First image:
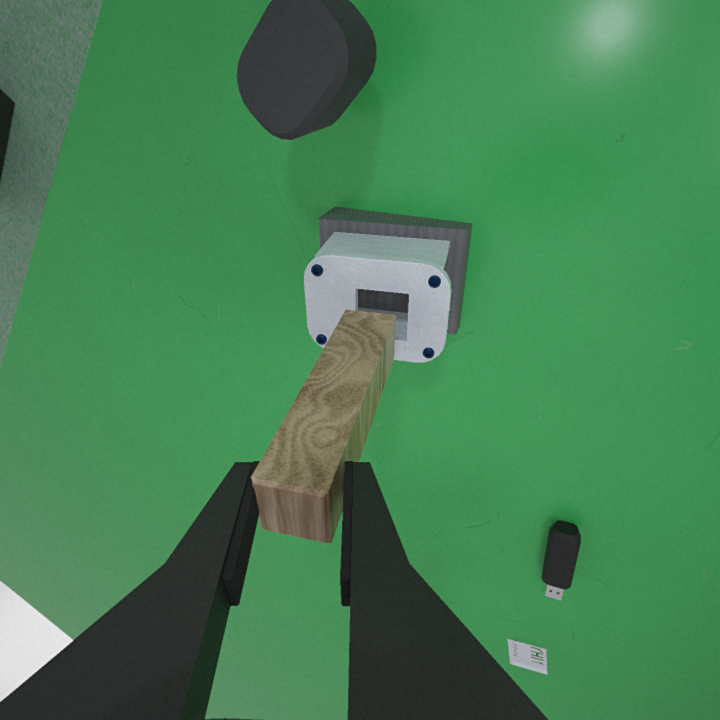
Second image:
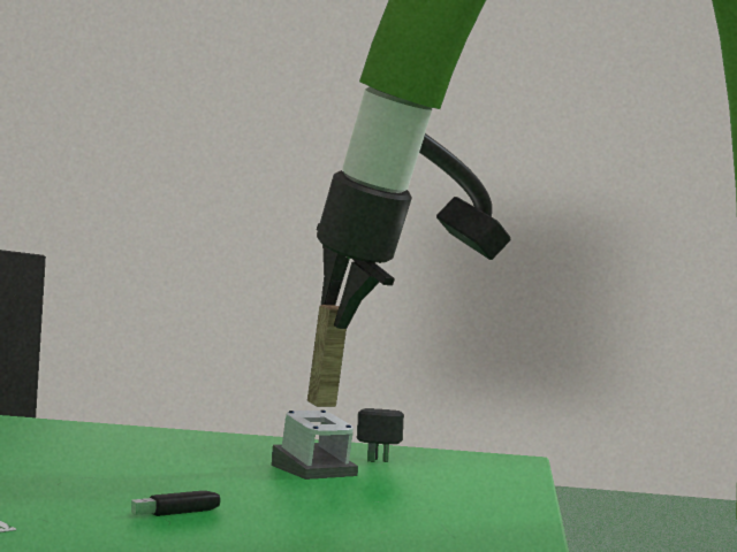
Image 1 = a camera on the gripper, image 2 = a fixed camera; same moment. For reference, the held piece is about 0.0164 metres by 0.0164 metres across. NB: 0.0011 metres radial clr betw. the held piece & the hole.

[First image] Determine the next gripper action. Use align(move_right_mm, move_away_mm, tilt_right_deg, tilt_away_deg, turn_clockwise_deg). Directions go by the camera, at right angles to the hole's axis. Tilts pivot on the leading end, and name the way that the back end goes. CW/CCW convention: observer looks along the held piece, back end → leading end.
align(0.9, -0.3, 0, 0, 0)
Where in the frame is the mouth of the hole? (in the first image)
(381, 315)
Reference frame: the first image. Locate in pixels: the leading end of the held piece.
(370, 332)
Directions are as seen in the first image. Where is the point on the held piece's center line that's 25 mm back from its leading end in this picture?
(351, 376)
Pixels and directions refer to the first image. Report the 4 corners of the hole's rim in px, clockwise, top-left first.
(355, 288), (409, 293), (406, 341), (356, 334)
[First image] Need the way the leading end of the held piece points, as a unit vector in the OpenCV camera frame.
[0.24, -0.55, 0.80]
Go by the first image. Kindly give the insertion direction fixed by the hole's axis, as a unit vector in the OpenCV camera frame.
[0.24, -0.55, 0.80]
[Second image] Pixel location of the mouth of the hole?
(319, 420)
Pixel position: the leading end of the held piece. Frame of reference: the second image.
(321, 404)
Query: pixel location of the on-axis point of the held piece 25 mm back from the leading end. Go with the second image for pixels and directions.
(325, 372)
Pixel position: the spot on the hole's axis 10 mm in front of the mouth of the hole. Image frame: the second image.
(321, 408)
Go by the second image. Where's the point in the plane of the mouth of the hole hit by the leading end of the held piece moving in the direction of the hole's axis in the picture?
(319, 420)
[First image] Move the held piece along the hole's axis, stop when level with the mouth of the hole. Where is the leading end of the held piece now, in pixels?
(378, 314)
